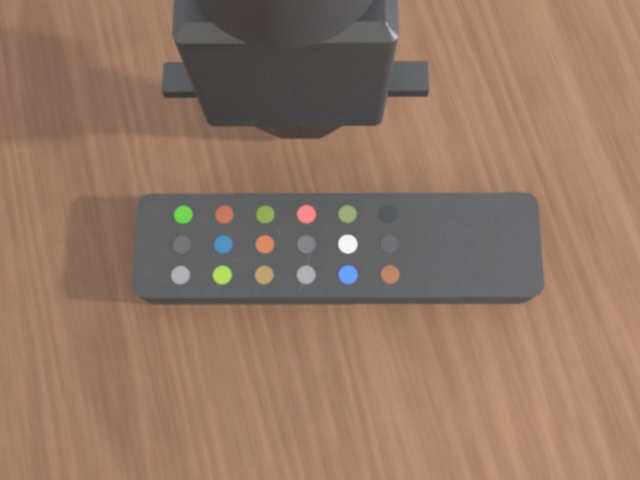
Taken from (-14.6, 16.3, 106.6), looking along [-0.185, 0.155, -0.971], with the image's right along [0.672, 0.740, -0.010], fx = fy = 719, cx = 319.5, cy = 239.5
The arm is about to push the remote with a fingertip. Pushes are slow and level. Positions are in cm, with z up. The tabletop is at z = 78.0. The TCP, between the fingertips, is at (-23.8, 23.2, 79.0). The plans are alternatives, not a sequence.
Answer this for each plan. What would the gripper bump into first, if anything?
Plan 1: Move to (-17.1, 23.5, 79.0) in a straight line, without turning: The remote
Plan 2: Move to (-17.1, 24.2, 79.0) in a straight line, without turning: The remote
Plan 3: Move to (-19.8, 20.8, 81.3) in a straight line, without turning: Nothing
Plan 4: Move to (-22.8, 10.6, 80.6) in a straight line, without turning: The remote
